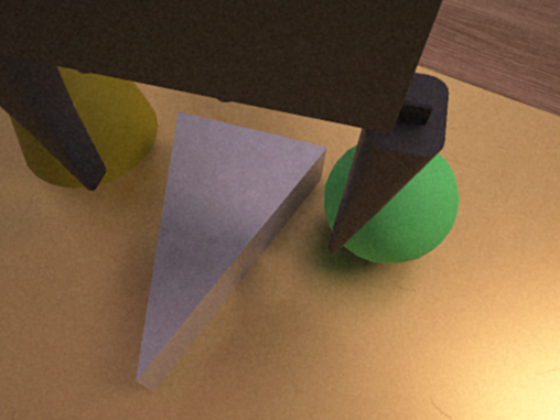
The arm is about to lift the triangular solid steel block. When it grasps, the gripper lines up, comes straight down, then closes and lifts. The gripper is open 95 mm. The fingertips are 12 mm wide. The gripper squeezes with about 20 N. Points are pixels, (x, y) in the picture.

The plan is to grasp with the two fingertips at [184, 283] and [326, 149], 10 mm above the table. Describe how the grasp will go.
A finger hits the triangular solid steel block on the way in.
